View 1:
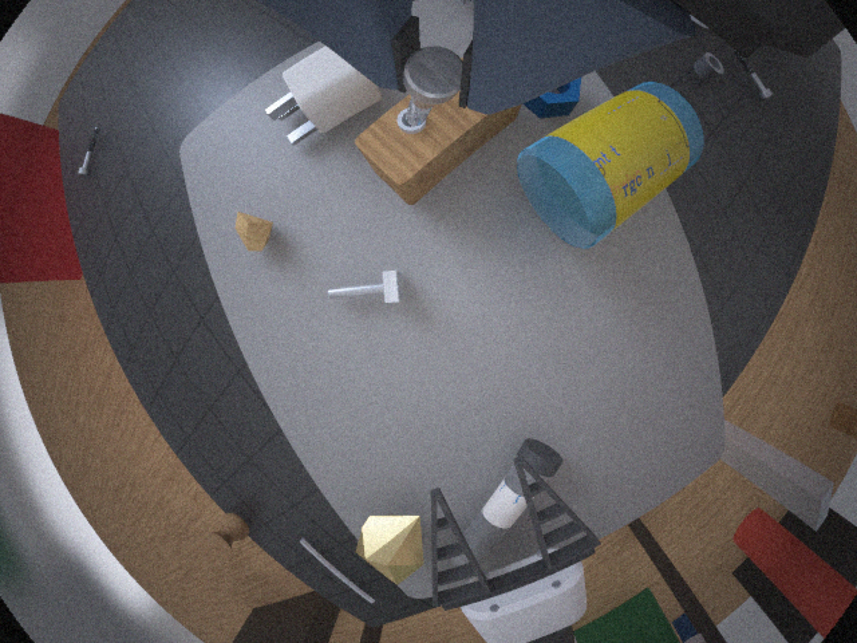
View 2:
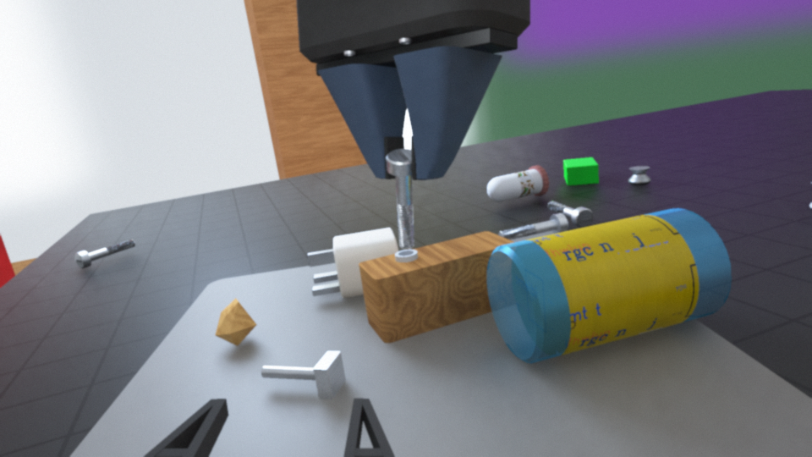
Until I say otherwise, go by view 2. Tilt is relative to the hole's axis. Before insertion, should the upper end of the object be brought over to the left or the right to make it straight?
left
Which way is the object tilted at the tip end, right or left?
Left
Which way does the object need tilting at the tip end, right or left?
Right
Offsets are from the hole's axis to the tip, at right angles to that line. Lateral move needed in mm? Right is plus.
-1.0 mm
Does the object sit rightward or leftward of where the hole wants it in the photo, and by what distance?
Rightward, 1.0 mm
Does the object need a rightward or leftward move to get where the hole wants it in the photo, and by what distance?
Leftward, 1.0 mm
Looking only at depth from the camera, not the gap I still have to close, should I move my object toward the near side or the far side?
Toward the far side.
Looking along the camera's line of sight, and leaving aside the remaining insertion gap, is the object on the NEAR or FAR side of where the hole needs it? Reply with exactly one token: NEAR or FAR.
NEAR
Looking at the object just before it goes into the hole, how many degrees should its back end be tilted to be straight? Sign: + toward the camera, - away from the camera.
-20°
